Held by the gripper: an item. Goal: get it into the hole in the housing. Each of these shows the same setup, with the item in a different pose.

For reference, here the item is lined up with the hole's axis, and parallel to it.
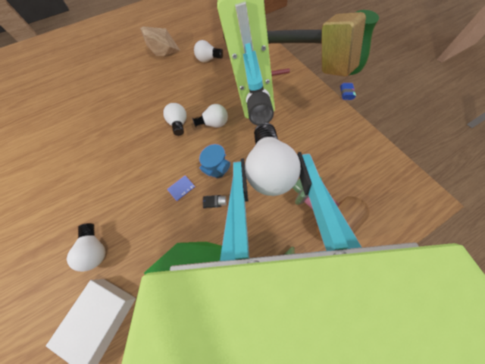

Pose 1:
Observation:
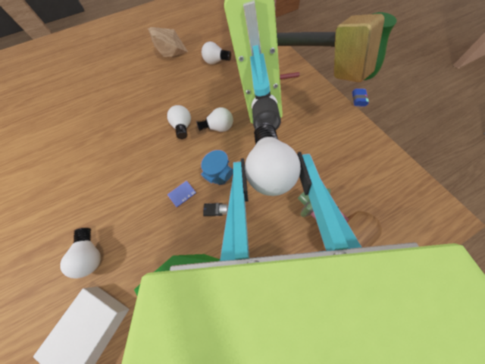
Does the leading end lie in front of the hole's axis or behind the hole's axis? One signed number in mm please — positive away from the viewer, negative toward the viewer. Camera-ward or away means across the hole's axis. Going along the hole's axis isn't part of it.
3.4
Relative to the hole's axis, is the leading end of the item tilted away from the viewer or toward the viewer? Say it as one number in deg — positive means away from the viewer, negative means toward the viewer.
-1
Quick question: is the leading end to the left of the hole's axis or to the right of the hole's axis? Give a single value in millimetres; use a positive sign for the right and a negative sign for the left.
-2.8
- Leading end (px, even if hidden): (264, 131)
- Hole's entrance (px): (267, 122)
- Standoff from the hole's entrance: 5.7 mm

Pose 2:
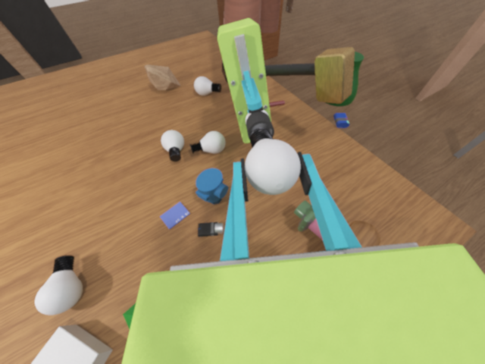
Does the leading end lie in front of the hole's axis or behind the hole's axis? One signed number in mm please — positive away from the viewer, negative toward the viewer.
-1.3
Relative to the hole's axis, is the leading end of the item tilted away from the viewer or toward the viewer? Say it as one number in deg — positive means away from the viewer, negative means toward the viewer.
-2
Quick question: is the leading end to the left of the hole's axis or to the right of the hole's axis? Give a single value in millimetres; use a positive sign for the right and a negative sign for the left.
-1.6
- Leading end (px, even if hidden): (259, 136)
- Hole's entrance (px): (261, 133)
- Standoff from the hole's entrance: 6.5 mm

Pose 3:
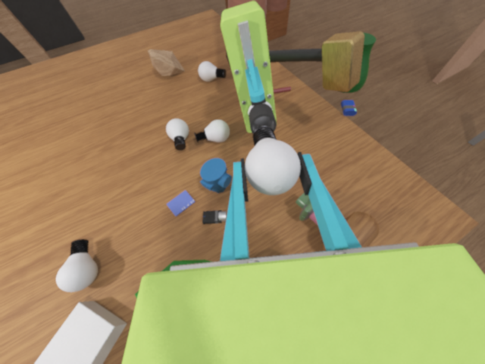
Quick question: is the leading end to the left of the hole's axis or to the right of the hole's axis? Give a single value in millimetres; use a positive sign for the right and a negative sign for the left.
-1.6
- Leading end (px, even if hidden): (263, 134)
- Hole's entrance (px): (263, 126)
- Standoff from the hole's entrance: 11.6 mm

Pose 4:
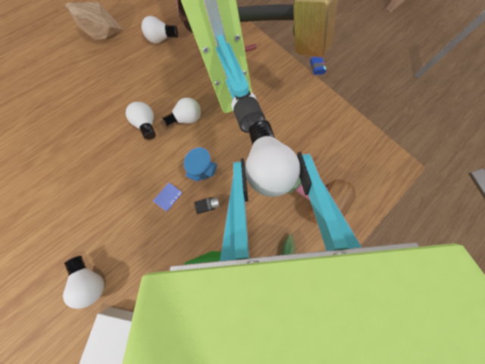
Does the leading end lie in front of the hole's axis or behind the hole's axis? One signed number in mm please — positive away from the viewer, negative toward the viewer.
-3.7
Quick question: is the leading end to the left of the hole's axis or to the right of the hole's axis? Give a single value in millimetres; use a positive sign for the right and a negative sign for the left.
3.4
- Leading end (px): (259, 127)
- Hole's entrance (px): (252, 123)
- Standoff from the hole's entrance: 9.9 mm

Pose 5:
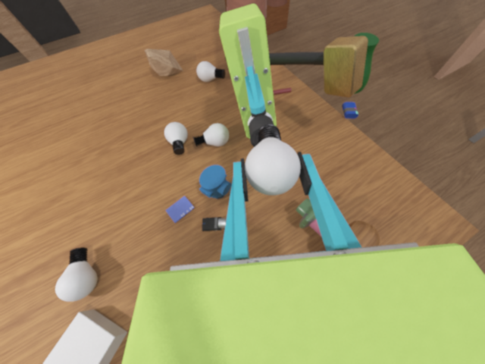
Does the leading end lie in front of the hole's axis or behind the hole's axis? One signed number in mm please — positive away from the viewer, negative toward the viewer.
-4.7
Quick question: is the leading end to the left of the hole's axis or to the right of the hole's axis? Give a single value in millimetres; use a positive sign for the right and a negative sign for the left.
4.9
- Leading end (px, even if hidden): (268, 133)
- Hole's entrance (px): (263, 139)
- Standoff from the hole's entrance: 0.8 mm

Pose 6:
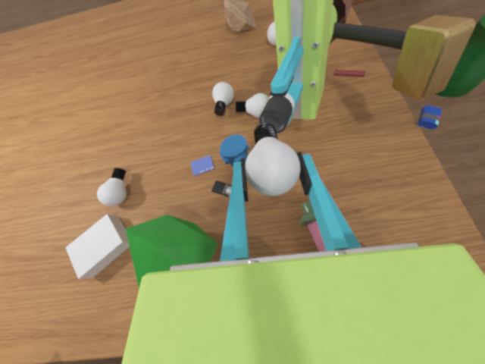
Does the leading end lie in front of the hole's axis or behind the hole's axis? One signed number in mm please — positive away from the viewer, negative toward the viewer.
6.2
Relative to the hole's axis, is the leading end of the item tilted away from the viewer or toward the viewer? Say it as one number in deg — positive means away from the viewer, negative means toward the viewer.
11
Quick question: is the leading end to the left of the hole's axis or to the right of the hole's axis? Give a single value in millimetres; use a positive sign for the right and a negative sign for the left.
-2.6
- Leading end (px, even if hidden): (264, 131)
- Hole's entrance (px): (272, 122)
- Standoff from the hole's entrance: 6.0 mm

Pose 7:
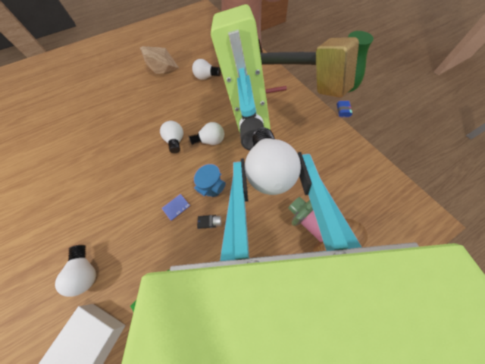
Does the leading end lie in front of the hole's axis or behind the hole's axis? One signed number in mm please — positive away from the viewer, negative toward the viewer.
-5.7
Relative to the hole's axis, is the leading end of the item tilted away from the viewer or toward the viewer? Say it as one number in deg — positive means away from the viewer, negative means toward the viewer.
6
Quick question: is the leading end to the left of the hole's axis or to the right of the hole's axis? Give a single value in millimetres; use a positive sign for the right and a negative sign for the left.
7.4
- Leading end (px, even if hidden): (262, 136)
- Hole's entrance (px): (253, 141)
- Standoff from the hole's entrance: 4.0 mm
